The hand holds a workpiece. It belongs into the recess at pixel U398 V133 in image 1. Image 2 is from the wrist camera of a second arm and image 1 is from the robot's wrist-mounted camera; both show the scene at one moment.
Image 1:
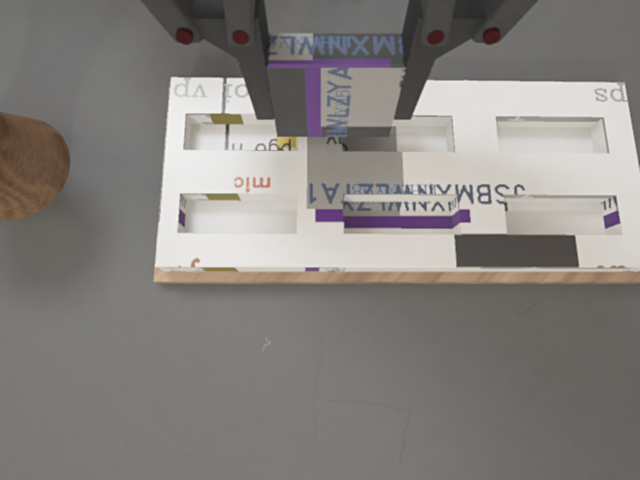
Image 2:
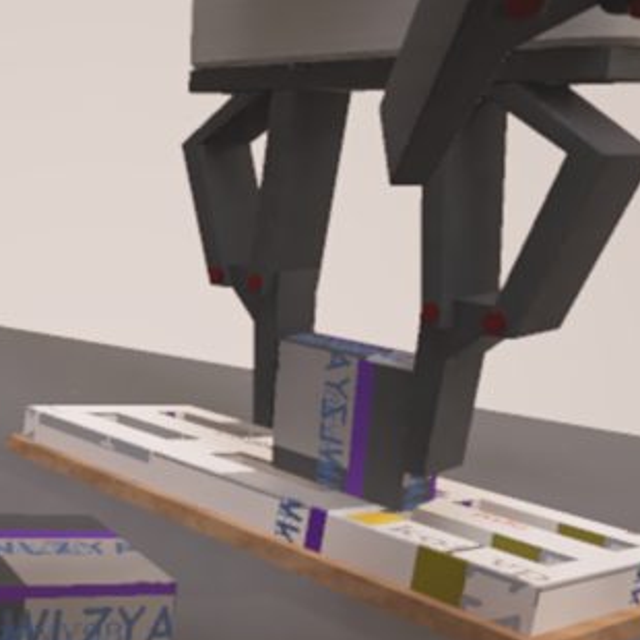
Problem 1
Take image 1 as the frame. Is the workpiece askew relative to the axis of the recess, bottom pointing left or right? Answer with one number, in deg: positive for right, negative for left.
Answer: +4
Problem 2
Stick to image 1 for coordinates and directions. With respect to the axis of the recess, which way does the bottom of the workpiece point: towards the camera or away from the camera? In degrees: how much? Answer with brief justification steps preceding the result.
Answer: If it were straight, the workpiece would be seen about 28° from end-on
It's seen about 37° from end-on
Its upper end leans 37 - 28 = 9° away from the camera, so its bottom points towards the camera
Answer: towards, 9°
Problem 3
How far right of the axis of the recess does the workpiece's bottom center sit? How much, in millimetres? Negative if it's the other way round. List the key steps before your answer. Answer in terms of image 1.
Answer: Bottom at [332, 123], recess at [398, 133]
Gap along the axis ≈ 2.8 mm
Pushed straight in, it lands at [332, 126]
Its miss has a component of 65.2 px left
Scale that way ≈ 2.57 px/mm
Offset = 65.2 / 2.57 = 25.4 mm
Answer: -25.4
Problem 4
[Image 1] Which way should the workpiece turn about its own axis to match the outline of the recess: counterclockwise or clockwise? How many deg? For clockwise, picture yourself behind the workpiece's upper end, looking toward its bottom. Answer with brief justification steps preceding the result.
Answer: Across its bottom, its midline runs from [280, 123] to [385, 123]
Matched to the recess, that would run from [280, 123] to [385, 122]
So it's rolled about 0°
Answer: 0°
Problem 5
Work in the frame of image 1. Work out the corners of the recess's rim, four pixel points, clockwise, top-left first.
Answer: [341, 114], [452, 115], [455, 152], [342, 151]
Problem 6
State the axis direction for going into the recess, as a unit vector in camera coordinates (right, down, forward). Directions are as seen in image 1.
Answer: [-0.03, 0.22, 0.98]
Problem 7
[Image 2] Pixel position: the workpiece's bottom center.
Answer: [348, 484]
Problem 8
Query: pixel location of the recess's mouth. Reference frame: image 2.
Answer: [279, 470]
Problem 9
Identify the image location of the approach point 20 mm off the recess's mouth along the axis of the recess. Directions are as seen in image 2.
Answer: [291, 400]
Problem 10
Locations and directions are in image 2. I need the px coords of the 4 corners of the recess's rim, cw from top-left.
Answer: [206, 453], [242, 451], [359, 489], [322, 492]
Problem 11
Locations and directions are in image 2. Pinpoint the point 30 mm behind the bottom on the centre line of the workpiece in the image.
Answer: [359, 372]
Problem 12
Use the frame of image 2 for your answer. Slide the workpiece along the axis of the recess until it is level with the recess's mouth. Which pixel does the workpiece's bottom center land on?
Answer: [346, 494]
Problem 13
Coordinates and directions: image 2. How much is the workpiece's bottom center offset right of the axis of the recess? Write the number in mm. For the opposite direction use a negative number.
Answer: +18.7
